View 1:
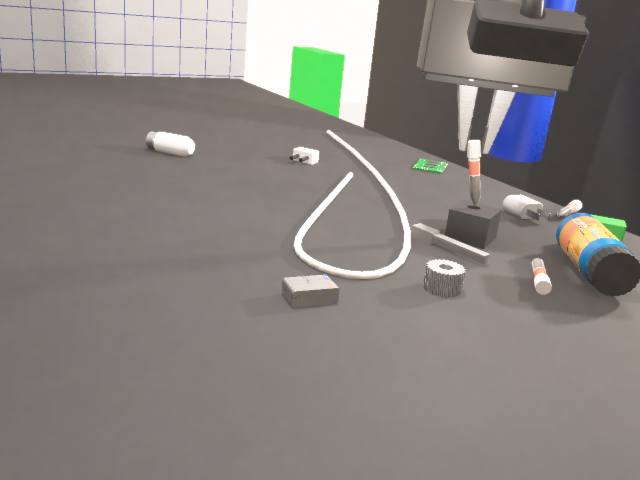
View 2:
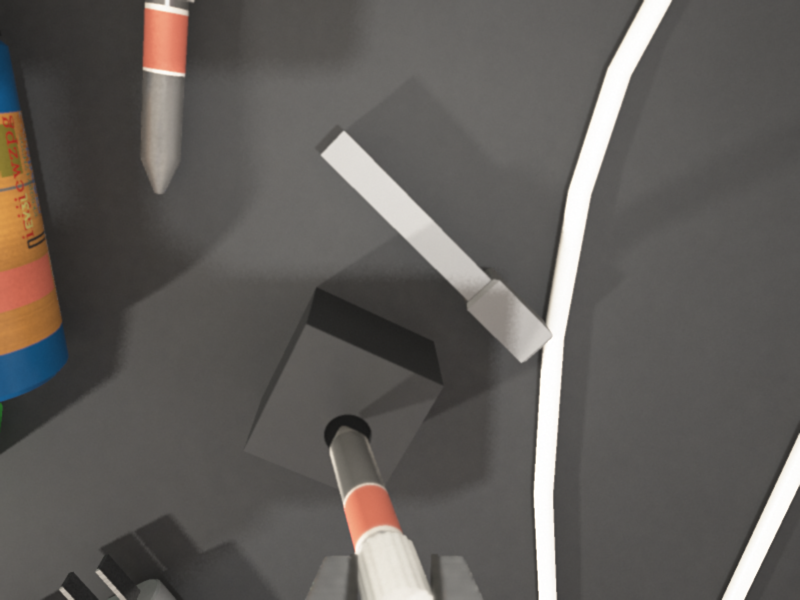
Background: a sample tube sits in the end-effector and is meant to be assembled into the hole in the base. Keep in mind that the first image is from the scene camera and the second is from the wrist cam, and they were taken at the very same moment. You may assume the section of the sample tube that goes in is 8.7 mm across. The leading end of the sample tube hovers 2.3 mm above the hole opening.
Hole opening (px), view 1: (473, 207)
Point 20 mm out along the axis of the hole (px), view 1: (477, 184)
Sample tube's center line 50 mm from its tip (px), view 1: (473, 147)
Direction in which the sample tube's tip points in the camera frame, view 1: [0.11, 0.94, 0.33]
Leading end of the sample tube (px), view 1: (475, 206)
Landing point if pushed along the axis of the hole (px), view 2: (344, 424)
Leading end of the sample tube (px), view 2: (343, 429)
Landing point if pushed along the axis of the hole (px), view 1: (475, 208)
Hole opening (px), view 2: (347, 435)
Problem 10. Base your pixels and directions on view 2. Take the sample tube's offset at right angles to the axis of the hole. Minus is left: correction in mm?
1.1 mm
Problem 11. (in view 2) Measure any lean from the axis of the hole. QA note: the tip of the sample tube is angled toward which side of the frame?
Left
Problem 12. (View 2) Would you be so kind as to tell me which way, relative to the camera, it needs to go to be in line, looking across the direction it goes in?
Away from the camera
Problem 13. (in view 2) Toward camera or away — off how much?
2.8 mm toward the camera.
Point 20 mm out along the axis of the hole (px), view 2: (344, 487)
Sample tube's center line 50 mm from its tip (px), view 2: (395, 591)
